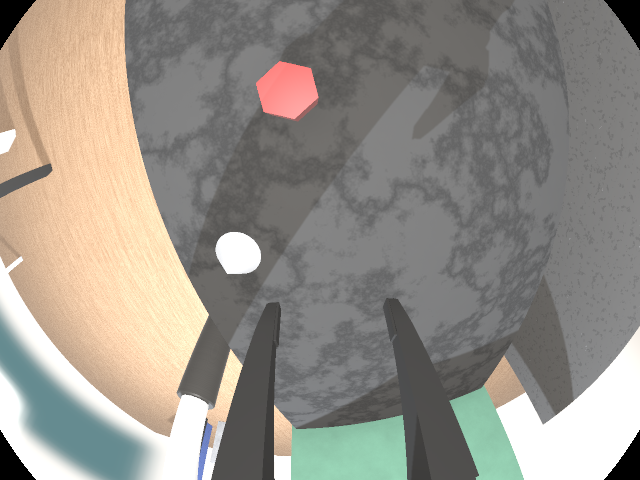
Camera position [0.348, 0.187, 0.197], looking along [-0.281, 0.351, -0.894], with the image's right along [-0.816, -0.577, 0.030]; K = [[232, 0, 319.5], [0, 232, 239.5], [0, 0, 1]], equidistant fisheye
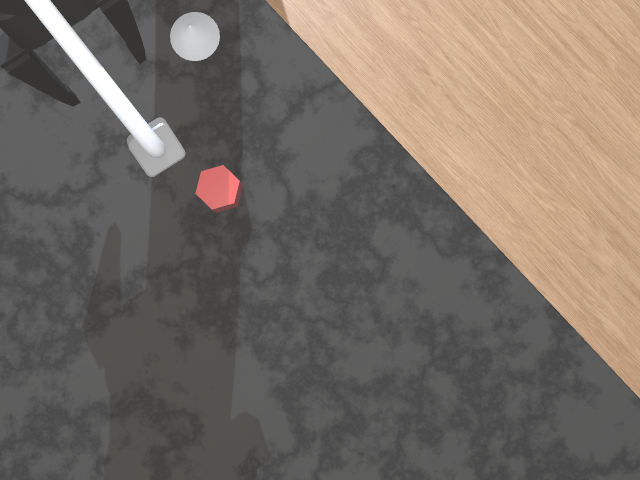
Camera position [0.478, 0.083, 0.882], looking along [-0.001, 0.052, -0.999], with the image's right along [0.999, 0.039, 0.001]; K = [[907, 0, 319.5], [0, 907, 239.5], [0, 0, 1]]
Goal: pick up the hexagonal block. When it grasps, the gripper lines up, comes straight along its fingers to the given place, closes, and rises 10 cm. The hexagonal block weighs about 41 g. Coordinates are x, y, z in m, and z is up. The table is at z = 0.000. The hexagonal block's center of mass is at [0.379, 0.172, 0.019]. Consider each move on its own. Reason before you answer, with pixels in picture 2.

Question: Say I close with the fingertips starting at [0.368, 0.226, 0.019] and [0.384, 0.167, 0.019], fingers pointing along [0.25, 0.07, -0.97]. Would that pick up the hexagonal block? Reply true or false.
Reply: Open fingertips: [210, 133] and [225, 194]
Their height above the table: 0.019 m
Way in: a finger hits the hexagonal block at [213, 196].
Answer: false

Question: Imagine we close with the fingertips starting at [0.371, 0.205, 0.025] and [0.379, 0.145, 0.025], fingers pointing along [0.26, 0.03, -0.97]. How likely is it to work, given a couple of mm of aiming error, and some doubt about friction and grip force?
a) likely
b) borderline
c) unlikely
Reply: Open fingertips: [212, 153] and [217, 217]
Their height above the table: 0.025 m
Way in: clear.
The fingers overlap it by 0.015 m from their tips.
Width at the pads: 0.038 m
Once gripped, the pads press on it about 5° from head-on.
Weight: about 41 g
Center of mass: [219, 189]
The pads can hold that.
Answer: a

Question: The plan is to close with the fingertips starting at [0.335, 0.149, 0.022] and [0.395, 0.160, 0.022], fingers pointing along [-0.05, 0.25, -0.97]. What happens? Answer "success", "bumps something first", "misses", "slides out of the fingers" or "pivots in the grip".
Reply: Open fingertips: [171, 211] and [235, 202]
Their height above the table: 0.022 m
Way in: a finger hits the hexagonal block at [234, 202].
Answer: bumps something first

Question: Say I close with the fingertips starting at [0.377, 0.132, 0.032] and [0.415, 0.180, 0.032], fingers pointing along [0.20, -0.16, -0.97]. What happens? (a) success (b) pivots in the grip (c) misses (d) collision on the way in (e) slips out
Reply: Open fingertips: [214, 230] and [256, 181]
Their height above the table: 0.032 m
Way in: clear.
The fingers overlap it by 0.007 m from their tips.
They meet a corner or a slope.
That's too steep for friction to hold.
Answer: e
